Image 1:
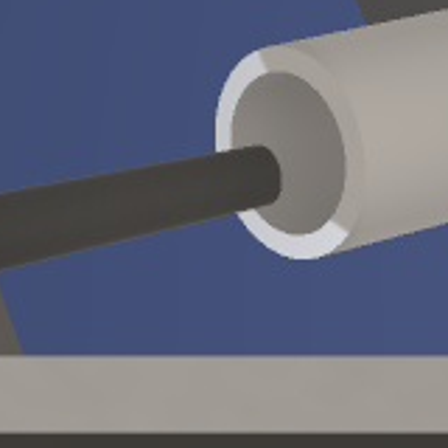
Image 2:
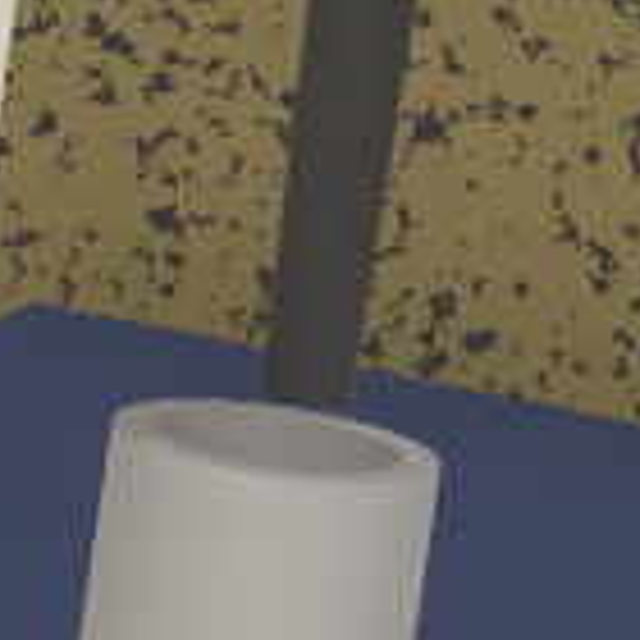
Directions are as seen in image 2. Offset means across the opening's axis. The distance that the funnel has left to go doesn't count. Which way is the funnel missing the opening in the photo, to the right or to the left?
It's missing it to the right.

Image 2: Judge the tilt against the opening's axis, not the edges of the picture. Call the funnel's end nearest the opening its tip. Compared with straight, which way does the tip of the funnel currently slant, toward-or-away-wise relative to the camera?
Away from the camera

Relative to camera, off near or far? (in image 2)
Far
